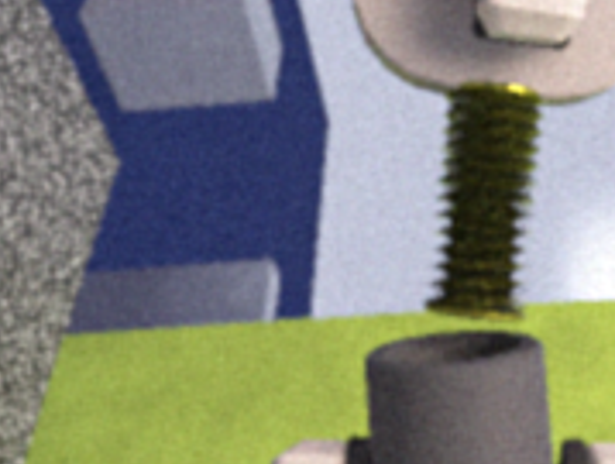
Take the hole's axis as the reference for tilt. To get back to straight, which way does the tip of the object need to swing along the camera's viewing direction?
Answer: Away from the camera
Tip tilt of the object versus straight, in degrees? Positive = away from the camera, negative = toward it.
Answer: -5°
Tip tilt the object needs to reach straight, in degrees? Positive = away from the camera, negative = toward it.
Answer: +5°
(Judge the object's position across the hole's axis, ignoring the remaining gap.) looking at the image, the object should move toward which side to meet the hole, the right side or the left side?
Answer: the left side
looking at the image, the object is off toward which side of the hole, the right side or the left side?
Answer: the right side
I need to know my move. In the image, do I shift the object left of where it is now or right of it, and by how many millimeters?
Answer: Left of it, 2 mm
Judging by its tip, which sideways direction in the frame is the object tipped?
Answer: Left
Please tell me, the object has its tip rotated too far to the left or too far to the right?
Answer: Too far to the left.
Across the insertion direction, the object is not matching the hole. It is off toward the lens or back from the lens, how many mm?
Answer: Back from the lens, 4 mm.
